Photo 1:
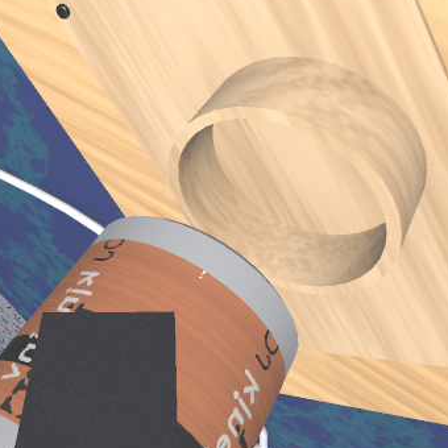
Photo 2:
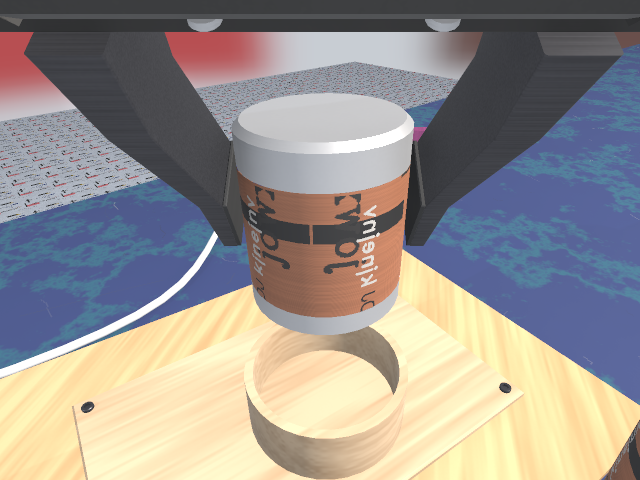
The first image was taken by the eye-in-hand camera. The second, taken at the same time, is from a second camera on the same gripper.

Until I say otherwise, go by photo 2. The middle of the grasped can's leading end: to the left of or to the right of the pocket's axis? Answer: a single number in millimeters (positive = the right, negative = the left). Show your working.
Leading end at [325, 288], pocket at [326, 364]
Gap along the axis ≈ 32.1 mm
Pushed straight in, it lands at [326, 354]
Its miss has a component of 0.4 px to the right
Scale that way ≈ 2.64 px/mm
Offset = 0.4 / 2.64 = 0.2 mm
Answer: +0.2
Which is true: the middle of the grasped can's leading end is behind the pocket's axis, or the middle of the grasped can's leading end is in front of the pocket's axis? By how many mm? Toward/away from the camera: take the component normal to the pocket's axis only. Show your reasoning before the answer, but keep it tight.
Photo 2: leading end at [325, 288], pocket at [326, 364]
Photo 1: leading end at [193, 292], pocket at [272, 208]
Let g be the gap along the axis, d the offset away from photo 2's camera, and s the offset to the right in photo 2
s ≈ 0.1 mm
In photo 2 it looks 25.3 mm out along the axis: 0.67 g + 0.74 d = 25.3
In photo 1 it looks -4.8 mm across the axis (right is positive): -0.96 d - 0.28 s = -4.8
Solving: g = 32.3 mm, d = 5.0 mm
Answer: 5.0 mm behind
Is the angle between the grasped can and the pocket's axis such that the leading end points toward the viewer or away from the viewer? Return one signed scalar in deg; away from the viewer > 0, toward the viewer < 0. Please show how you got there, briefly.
If it were straight, the grasped can would be seen about 52° from end-on
It's seen about 51° from end-on
Its tail end leans 52 - 51 = 1° toward the viewer, so its leading end points away from the viewer
Answer: +1
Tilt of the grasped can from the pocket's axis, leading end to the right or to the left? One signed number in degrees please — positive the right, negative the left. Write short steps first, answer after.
Leading end at [325, 288]
50 mm back along its center line: [323, 148]
If it were straight, that would be at [324, 147]
The difference has a component of 1.7 px to the left
At about 3.54 px/mm, that's 1.7 / 3.54 = 0.5 mm
Its tail end leans asin(0.5 / 50) = 1° that way, so its leading end points to the right
Answer: +1
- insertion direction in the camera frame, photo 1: [0.55, -0.61, 0.58]
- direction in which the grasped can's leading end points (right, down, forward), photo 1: [0.54, -0.62, 0.57]
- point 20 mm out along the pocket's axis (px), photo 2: [325, 324]
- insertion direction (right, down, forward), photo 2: [0.01, 0.85, 0.53]
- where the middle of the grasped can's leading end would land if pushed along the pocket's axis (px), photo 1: [253, 201]
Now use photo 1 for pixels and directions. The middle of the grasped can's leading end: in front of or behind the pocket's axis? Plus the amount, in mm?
1.3 mm behind
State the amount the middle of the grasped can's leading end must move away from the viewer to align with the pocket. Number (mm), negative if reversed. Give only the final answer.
-1.3
